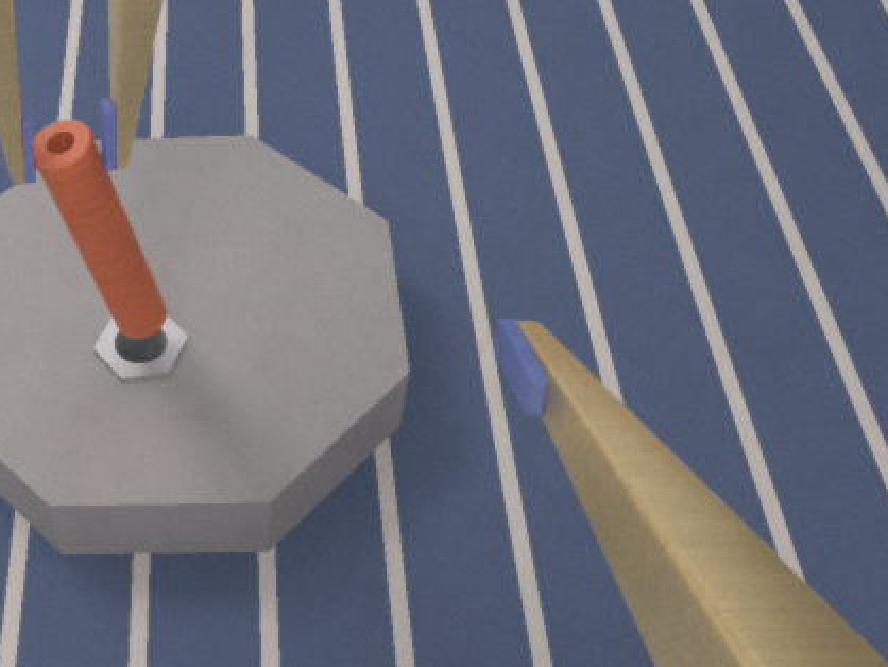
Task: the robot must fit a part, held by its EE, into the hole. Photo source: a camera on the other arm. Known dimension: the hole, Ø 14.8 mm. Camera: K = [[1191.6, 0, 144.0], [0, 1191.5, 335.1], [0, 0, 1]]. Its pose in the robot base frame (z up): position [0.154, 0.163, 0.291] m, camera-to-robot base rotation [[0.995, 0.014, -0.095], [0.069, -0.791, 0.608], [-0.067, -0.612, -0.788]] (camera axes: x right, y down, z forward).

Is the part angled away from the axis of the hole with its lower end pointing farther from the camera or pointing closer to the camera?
Farther

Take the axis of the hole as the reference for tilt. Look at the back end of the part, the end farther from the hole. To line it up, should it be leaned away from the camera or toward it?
Away

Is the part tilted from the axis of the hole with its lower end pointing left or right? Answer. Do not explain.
Right

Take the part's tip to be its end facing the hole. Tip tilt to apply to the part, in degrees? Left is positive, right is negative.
+11°

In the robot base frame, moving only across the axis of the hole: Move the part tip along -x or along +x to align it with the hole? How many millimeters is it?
-x, 1 mm

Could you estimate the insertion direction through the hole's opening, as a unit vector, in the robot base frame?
[0.00, 0.00, -1.00]

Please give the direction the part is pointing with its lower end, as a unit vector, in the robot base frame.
[0.18, 0.08, -0.98]

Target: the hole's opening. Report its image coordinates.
[140, 342]

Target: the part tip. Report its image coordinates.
[141, 316]

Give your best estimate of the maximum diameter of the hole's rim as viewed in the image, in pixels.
53 px

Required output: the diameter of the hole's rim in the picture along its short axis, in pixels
42 px

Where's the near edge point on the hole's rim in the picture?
[143, 363]

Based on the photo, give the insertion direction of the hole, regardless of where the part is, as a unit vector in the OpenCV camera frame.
[0.07, 0.61, 0.79]

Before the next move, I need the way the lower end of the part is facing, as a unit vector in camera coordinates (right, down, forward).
[0.25, 0.53, 0.81]

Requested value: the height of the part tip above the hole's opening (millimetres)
12 mm

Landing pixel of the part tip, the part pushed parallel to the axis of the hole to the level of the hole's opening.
[144, 342]
